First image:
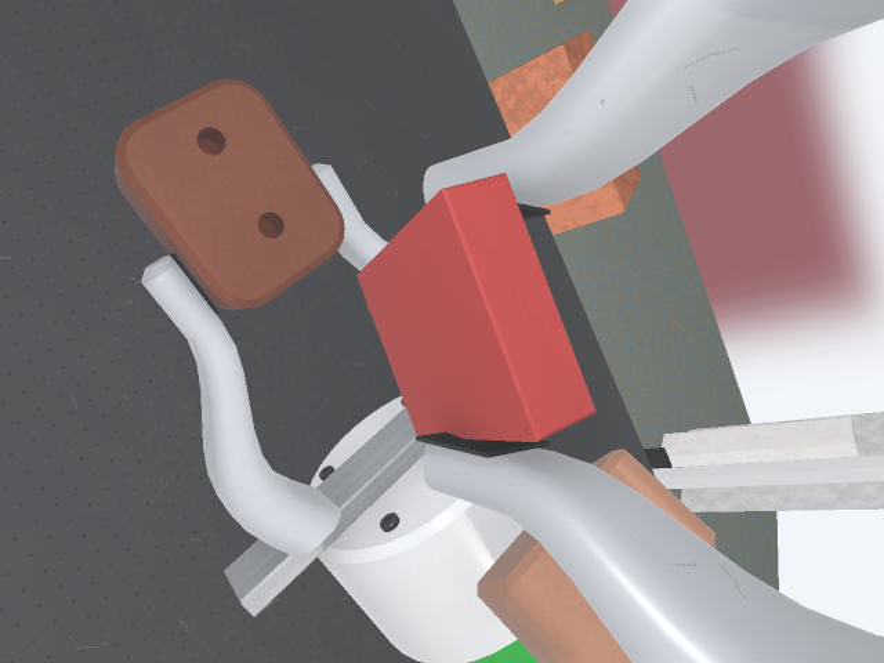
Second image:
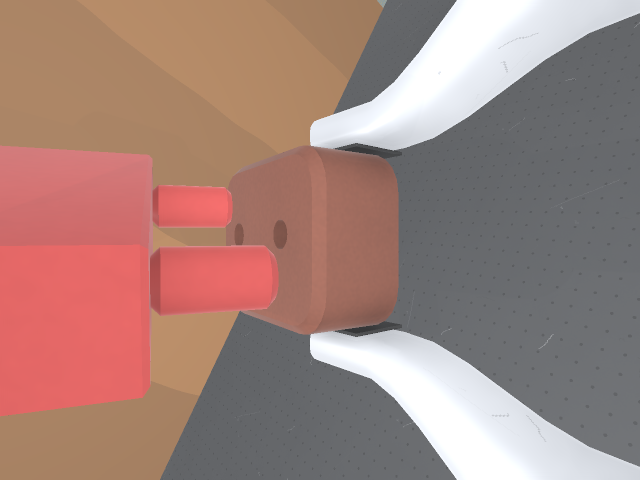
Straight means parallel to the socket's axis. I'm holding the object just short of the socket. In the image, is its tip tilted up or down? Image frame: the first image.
Down

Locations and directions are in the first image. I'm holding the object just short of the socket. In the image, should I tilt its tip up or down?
Up

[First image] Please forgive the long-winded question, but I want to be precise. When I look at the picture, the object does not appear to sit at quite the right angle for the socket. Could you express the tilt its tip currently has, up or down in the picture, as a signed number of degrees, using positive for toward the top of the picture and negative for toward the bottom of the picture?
-11°

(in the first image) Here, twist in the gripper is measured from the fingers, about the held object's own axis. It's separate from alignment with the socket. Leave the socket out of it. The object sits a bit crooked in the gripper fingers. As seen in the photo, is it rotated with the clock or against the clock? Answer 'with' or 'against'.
against

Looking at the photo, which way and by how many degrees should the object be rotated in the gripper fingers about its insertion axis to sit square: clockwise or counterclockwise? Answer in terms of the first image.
clockwise, 19°

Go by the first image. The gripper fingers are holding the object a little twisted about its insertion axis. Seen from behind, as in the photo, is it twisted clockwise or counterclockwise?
Counterclockwise

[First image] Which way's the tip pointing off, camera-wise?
Away from the camera.

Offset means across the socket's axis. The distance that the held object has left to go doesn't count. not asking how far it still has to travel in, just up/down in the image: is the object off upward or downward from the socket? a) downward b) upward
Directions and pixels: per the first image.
a

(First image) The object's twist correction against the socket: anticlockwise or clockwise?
The twist correction is anticlockwise.

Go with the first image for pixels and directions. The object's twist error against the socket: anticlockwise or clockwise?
The twist error is clockwise.

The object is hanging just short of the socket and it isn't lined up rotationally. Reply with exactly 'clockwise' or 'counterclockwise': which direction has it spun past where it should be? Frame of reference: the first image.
clockwise

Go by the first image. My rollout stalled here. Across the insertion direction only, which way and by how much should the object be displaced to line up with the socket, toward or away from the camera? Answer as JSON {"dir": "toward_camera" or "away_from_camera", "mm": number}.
{"dir": "toward_camera", "mm": 13}

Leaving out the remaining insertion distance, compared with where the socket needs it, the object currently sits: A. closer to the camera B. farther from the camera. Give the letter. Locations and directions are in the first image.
B
